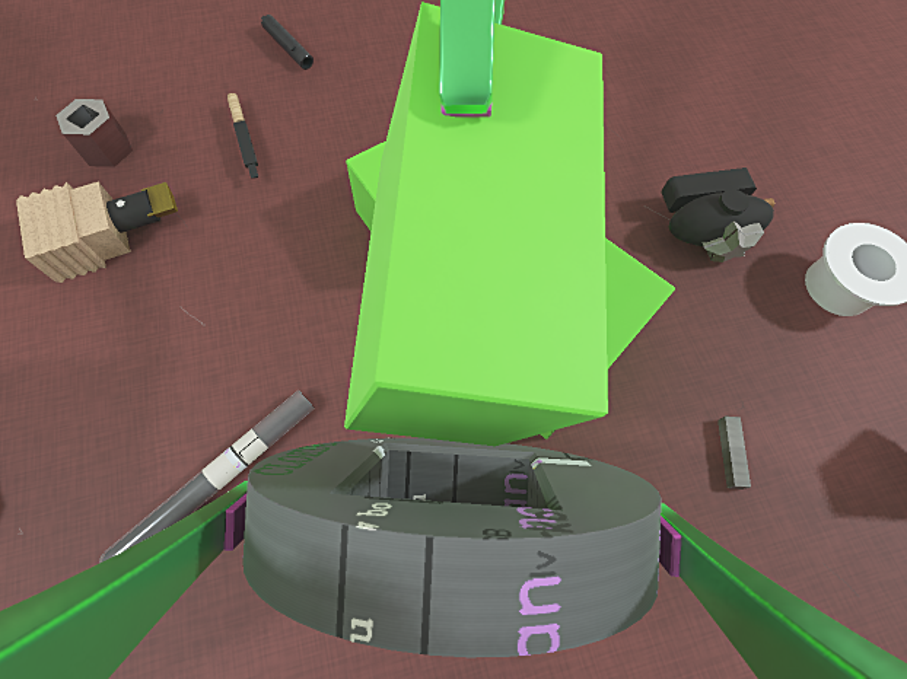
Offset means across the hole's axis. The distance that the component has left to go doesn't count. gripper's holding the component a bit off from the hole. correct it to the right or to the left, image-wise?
to the right
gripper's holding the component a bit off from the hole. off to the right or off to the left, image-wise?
to the left
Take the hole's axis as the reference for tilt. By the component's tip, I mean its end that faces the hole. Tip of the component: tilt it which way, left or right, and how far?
2° to the right
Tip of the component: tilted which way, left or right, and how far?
2° to the left
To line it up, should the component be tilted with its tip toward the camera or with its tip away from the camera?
Tilt it 17° with its tip away from the camera.
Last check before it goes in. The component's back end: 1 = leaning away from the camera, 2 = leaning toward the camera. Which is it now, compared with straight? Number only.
1
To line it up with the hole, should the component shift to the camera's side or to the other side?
the other side
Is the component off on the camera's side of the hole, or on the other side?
the camera's side
